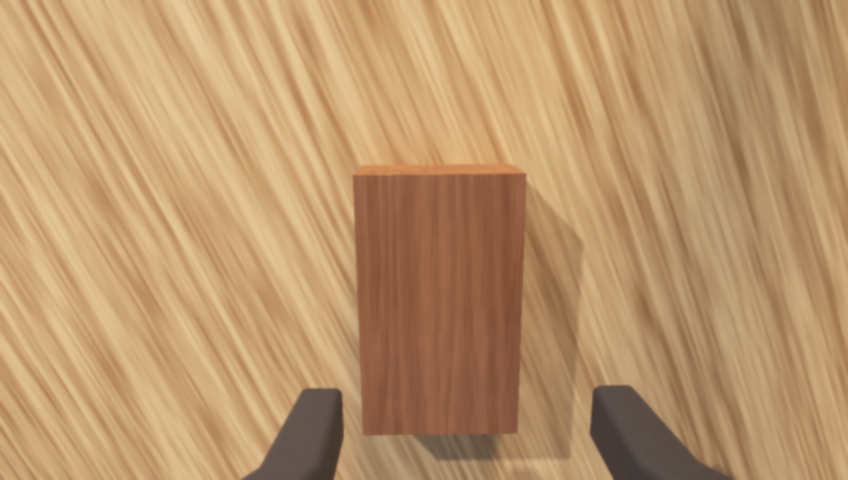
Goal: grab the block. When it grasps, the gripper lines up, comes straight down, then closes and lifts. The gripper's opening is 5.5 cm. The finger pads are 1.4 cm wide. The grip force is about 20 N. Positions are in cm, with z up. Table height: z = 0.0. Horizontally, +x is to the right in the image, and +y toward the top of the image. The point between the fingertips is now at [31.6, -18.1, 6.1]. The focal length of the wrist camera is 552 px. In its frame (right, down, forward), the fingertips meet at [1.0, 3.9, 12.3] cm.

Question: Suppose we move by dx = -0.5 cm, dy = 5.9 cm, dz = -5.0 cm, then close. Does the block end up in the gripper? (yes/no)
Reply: no

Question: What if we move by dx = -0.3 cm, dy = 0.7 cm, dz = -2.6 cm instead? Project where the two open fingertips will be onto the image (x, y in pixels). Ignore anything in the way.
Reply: [346, 336] and [554, 335]

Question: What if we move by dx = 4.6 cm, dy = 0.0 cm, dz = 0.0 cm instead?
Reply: [551, 414] and [798, 412]

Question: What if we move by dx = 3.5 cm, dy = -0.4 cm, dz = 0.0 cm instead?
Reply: [499, 429] and [744, 426]

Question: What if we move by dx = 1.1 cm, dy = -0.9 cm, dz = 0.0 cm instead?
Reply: [393, 450] and [636, 448]

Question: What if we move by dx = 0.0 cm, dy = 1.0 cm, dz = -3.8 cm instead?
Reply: [360, 312] and [553, 310]

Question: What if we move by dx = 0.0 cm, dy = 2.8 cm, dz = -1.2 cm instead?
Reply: [346, 277] and [583, 275]
